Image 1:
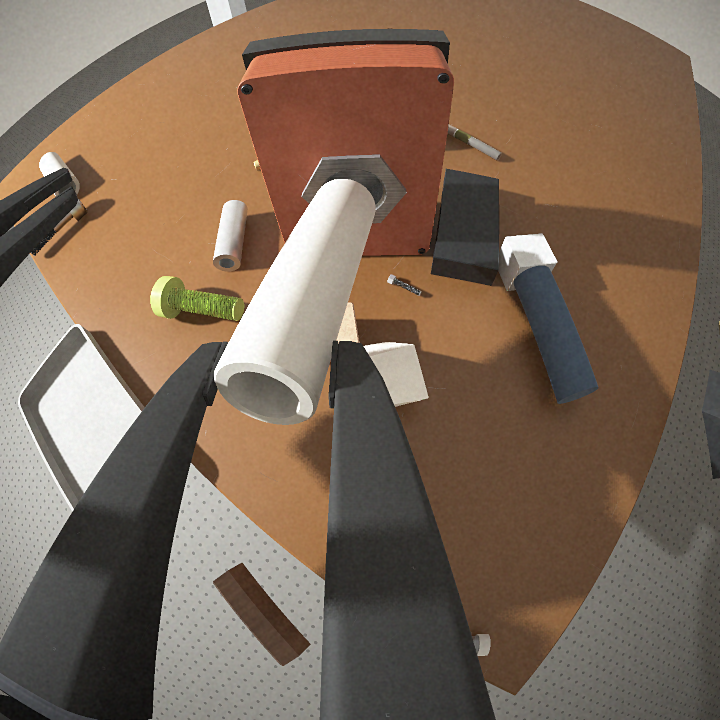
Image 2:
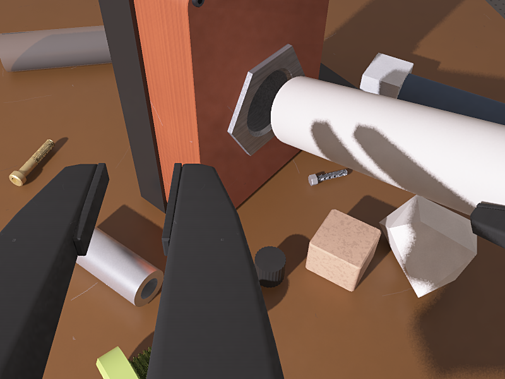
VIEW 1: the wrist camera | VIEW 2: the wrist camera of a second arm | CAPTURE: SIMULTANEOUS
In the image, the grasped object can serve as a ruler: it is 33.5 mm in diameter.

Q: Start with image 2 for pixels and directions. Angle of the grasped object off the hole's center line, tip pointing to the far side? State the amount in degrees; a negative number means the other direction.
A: 20

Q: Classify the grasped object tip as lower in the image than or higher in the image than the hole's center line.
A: higher

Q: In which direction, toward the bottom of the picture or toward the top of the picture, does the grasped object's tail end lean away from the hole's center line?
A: up

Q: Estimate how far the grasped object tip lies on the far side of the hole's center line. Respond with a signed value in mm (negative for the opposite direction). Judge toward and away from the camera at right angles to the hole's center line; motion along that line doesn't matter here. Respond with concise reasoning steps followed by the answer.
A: Image 2: tip at [296, 110], hole at [270, 103]
Image 1: tip at [344, 206], hole at [353, 193]
Let g be the gap along the axis, d the offset away from image 2's camera, and s the offset downward in image 2
s ≈ -2.8 mm
In image 2 it looks 12.9 mm out along the axis: 0.89 g + 0.46 d = 12.9
In image 1 it looks -4.8 mm across the axis (right is positive): 0.76 d - 0.65 s = -4.8
Solving: g = 19.0 mm, d = -8.7 mm
Answer: -8.7
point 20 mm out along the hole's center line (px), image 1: [353, 217]
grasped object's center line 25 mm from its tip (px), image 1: [334, 228]
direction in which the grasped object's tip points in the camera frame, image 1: [0.17, -0.75, 0.64]
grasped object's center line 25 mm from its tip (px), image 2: [334, 122]
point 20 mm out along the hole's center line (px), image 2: [301, 119]
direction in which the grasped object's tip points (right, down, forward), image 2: [-0.62, -0.33, 0.71]
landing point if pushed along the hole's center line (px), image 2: [266, 94]
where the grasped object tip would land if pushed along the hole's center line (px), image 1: [345, 183]
